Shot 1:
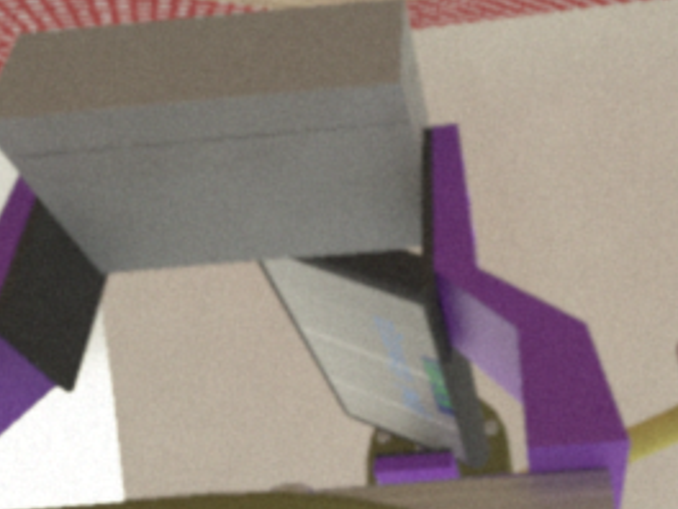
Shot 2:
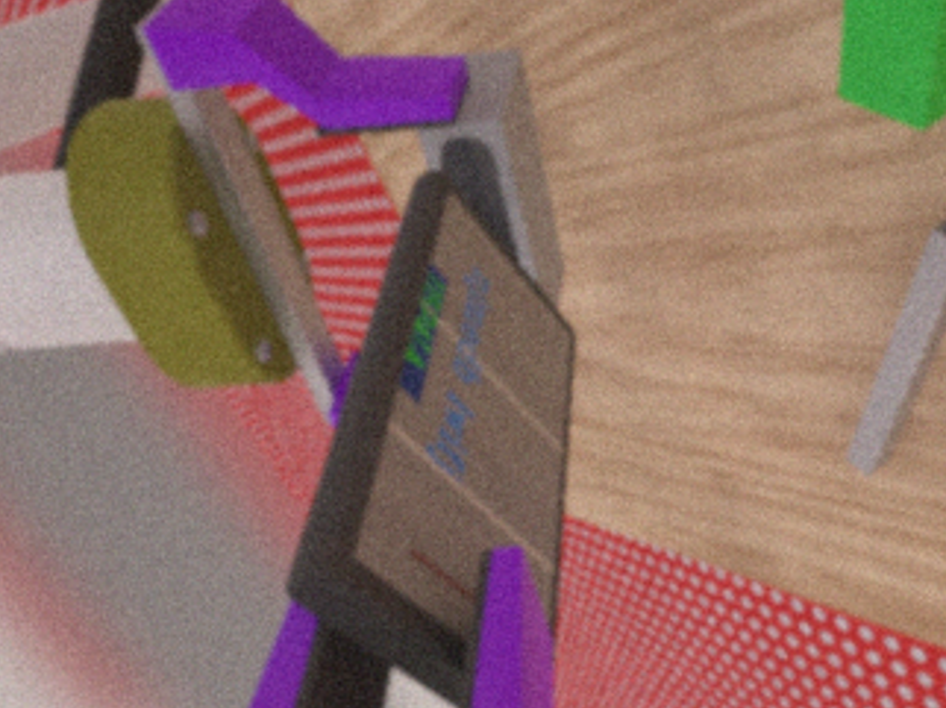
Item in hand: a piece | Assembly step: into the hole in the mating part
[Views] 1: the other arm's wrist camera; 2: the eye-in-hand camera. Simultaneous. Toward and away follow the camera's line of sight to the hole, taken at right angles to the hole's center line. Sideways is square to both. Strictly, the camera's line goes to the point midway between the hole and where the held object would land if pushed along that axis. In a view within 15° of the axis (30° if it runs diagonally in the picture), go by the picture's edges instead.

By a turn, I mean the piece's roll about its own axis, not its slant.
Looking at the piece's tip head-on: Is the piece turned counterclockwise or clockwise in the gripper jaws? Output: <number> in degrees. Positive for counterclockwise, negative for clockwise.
-26
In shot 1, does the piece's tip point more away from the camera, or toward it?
Toward
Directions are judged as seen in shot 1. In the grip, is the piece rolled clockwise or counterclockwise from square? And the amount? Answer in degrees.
Clockwise, 26 degrees
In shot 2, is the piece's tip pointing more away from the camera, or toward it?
Away
